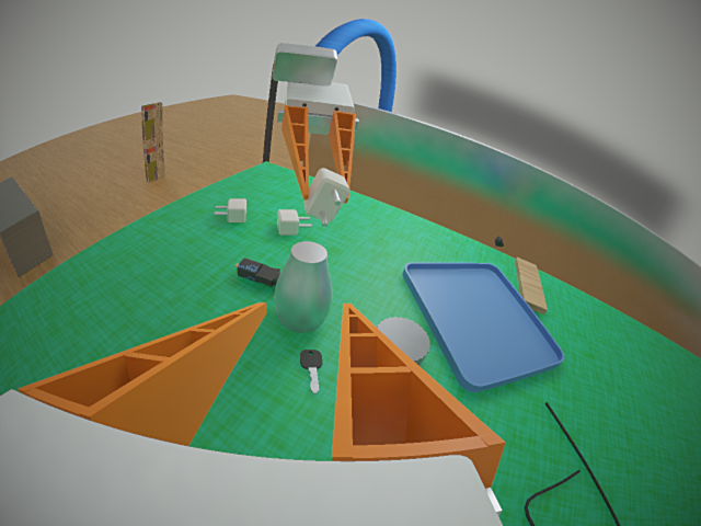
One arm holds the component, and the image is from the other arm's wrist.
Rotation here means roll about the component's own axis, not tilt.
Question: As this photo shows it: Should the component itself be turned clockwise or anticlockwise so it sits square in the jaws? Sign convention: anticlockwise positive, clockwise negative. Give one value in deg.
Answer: 19.3
